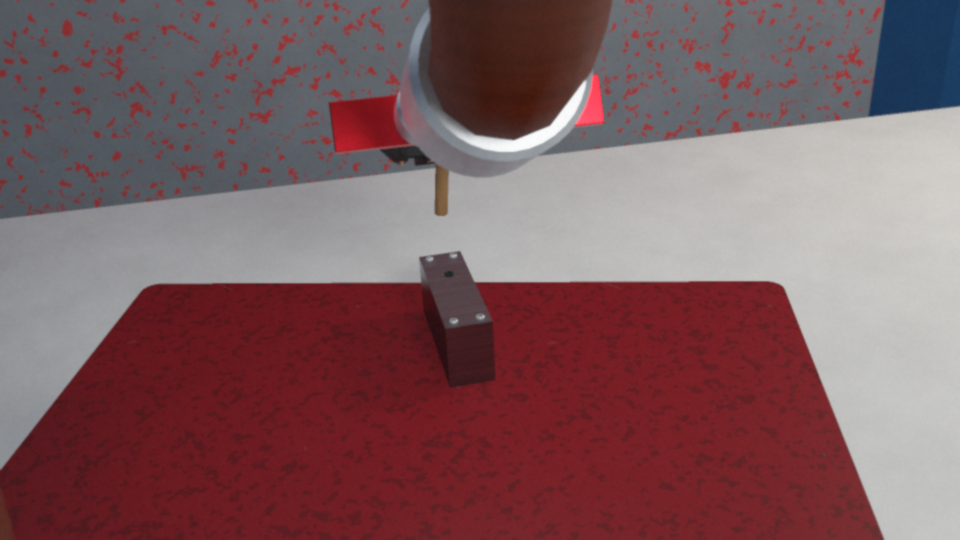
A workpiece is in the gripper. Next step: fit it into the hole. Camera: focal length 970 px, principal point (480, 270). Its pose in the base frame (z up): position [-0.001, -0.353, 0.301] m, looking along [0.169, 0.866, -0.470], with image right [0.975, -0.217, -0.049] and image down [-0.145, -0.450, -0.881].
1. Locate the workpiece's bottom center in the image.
(441, 214)
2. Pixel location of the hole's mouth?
(449, 274)
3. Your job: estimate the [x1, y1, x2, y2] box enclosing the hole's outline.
[442, 271, 456, 277]
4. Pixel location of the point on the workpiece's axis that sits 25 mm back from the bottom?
(442, 171)
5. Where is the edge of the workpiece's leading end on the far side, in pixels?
(440, 212)
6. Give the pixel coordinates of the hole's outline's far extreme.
(449, 271)
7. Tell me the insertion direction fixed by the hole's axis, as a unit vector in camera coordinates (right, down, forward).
[0.05, 0.88, 0.47]
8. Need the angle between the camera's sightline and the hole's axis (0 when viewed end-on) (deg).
61.8 deg
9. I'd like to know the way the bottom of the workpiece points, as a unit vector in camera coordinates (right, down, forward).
[-0.04, 0.91, 0.42]
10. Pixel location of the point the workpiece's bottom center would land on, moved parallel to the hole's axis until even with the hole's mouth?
(445, 272)
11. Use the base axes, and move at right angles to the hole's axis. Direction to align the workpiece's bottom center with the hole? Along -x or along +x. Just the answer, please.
+x
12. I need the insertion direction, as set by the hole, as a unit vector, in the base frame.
[0.00, 0.00, -1.00]
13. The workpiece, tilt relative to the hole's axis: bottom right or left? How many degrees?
Left, 5.2 deg
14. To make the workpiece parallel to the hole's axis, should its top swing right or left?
Left
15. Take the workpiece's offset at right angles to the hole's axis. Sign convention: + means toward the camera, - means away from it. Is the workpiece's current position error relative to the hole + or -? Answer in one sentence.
The error is -.
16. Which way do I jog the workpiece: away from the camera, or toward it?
toward
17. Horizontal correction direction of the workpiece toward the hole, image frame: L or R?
R
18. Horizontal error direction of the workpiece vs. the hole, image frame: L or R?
L
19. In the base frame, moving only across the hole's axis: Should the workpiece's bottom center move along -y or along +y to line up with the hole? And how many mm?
-y, 2.2 mm
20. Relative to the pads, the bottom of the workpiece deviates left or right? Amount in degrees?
Left, 5.5 deg
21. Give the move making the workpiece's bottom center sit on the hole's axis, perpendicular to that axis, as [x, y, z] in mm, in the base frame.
[1.8, -2.2, 0.0]
